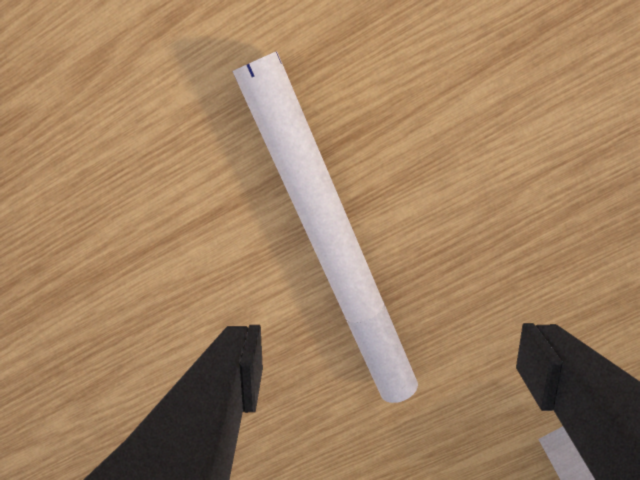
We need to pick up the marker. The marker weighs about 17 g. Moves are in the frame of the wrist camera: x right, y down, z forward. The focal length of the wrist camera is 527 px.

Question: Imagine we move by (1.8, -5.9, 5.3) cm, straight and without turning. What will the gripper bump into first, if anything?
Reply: Nothing

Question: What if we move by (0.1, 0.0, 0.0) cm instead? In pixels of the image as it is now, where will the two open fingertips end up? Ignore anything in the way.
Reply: (265, 346) and (522, 345)
